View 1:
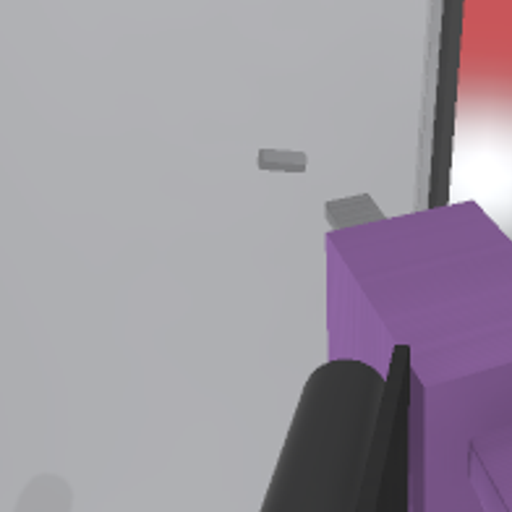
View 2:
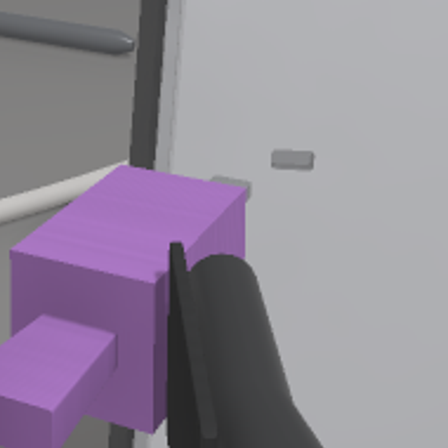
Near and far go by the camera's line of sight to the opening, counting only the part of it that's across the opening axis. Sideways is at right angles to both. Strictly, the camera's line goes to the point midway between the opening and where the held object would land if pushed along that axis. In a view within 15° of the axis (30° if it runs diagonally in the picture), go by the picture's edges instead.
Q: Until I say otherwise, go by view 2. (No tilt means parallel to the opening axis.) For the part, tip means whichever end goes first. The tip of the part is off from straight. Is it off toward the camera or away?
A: away
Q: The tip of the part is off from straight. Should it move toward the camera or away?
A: toward
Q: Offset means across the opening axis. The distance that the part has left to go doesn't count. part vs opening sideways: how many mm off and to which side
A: 7 mm, left
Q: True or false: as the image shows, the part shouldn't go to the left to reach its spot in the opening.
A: True
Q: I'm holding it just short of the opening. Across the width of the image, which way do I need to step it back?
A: To the right.
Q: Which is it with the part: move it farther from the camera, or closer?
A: Move it farther from the camera, 4 mm.
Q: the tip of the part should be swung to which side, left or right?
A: left
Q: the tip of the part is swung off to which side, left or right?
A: right
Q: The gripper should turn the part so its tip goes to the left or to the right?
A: So the tip goes to the left.
